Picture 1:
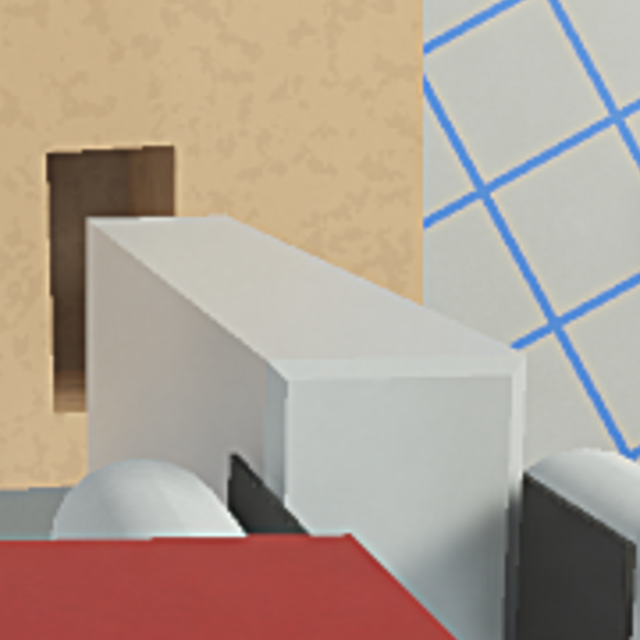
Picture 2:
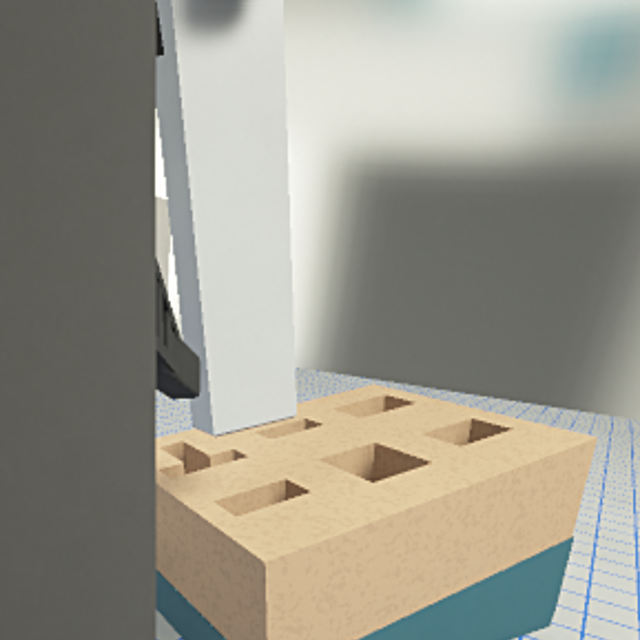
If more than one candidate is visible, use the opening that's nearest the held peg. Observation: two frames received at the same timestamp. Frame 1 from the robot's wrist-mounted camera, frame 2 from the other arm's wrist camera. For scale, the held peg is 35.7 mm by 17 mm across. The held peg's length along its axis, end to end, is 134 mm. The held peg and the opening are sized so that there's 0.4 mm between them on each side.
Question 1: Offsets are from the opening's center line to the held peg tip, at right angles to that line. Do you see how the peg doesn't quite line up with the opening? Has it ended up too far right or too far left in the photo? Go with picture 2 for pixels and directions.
It's ended up too far left.
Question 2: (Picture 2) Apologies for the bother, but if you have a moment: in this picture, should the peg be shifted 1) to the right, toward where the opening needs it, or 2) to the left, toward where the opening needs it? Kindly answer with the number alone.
1
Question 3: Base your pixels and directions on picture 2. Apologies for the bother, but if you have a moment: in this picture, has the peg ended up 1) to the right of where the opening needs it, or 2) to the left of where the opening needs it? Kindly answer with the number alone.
2
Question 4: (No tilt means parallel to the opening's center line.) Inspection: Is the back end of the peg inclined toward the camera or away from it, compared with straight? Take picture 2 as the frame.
The back end is inclined 3° away from the camera.
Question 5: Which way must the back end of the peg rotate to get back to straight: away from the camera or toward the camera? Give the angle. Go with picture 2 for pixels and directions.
Toward the camera, 3°
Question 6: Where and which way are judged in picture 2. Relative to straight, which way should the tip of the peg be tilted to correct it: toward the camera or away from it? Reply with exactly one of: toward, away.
away
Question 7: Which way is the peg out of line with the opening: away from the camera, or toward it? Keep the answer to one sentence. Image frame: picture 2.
It is out of line toward the camera.
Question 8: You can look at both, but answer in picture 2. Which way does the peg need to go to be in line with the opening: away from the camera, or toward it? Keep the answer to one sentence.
It needs to go away from the camera.
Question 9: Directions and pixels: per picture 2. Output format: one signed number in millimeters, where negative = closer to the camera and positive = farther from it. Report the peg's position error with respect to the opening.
-3.6
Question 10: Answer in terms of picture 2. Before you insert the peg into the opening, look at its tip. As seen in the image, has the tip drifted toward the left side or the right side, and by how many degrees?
The right side, 2 degrees
